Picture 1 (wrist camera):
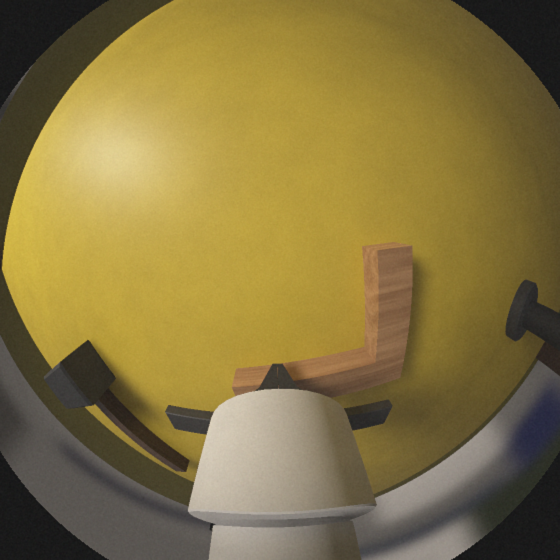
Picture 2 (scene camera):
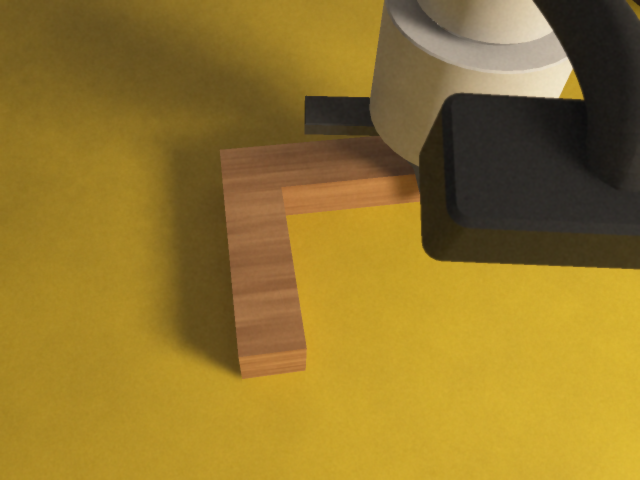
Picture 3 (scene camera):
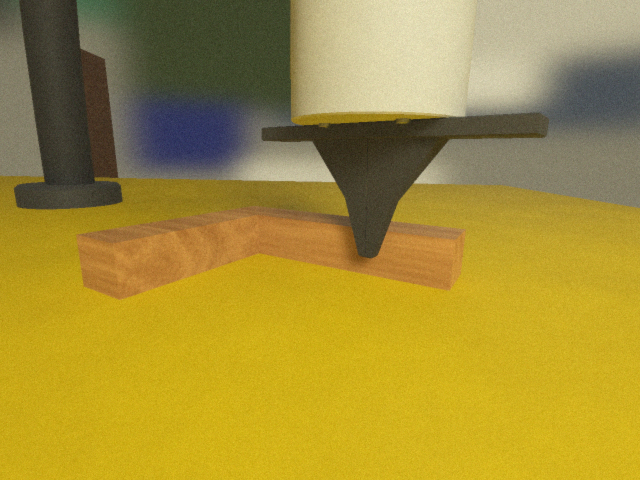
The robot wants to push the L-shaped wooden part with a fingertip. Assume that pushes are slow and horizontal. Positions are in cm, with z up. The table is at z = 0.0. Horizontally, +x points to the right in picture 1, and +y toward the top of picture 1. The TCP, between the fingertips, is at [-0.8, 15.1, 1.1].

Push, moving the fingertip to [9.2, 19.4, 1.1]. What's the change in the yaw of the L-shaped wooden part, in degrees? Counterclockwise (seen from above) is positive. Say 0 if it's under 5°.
-10
